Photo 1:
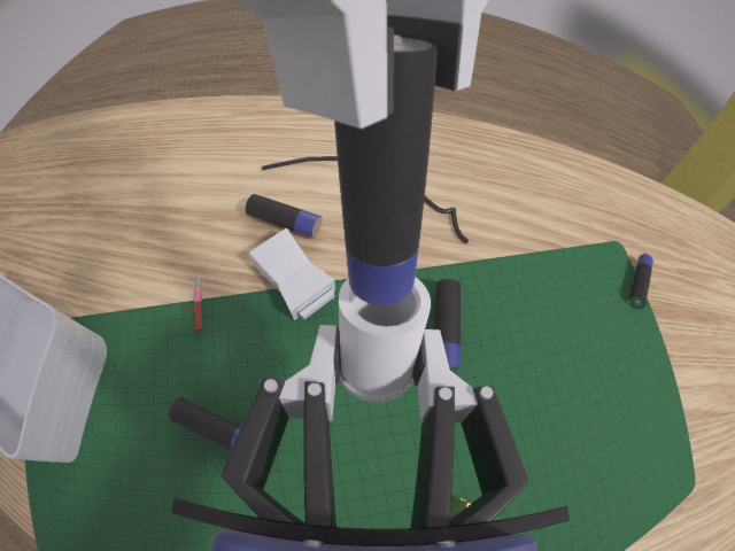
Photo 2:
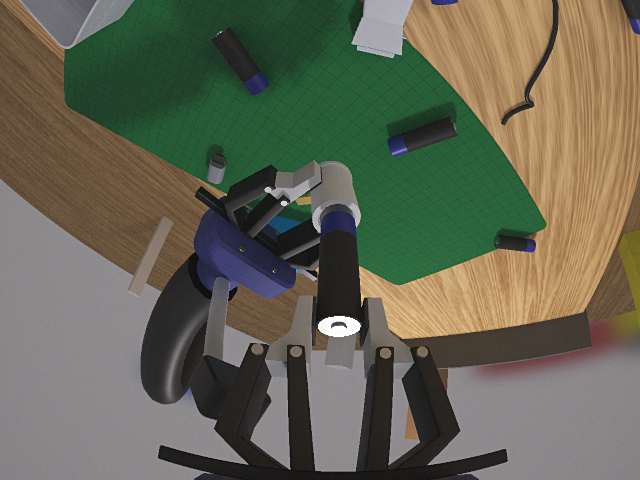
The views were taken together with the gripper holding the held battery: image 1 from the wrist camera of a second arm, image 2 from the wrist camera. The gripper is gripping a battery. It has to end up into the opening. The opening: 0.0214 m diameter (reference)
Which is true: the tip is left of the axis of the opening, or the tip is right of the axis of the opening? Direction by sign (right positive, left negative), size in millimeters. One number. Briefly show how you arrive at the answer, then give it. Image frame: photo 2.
Tip at [338, 223], opening at [336, 218]
Gap along the axis ≈ 7.2 mm
Pushed straight in, it lands at [336, 216]
Its miss has a component of 0.6 px right
Scale that way ≈ 1.59 px/mm
Offset = 0.6 / 1.59 = 0.4 mm
Final answer: 0.4

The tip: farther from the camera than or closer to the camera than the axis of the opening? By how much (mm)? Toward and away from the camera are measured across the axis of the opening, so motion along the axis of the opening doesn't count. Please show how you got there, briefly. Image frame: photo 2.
Photo 2: tip at [338, 223], opening at [336, 218]
Photo 1: tip at [381, 279], opening at [385, 298]
Let g be the gap along the axis, d the offset away from photo 2's camera, and s the offset to the right in photo 2
s ≈ 0.4 mm
In photo 2 it looks 3.0 mm out along the axis: 0.64 g + 0.77 d = 3.0
In photo 1 it looks 5.8 mm out along the axis: 0.68 g - 0.3 d + 0.67 s = 5.8
Solving: g = 7.2 mm, d = -2.1 mm
Final answer: 2.1 mm closer

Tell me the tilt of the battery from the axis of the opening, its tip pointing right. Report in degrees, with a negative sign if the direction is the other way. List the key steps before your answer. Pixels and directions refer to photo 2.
Tip at [338, 223]
50 mm back along its center line: [338, 291]
If it were straight, that would be at [349, 290]
The difference has a component of 10.7 px left
At about 2.06 px/mm, that's 10.7 / 2.06 = 5.2 mm
Its rear end leans asin(5.2 / 50) = 6° that way, so its tip points right
Final answer: 6
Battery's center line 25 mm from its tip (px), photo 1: [382, 217]
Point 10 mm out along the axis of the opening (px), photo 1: [387, 276]
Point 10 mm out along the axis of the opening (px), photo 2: [338, 229]
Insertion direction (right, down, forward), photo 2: [-0.07, -0.69, 0.72]
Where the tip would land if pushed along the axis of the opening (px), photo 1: [380, 294]

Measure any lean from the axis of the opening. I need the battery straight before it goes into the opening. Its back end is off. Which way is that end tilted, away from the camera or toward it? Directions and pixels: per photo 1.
Toward the camera.

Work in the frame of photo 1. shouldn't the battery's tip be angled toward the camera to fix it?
yes
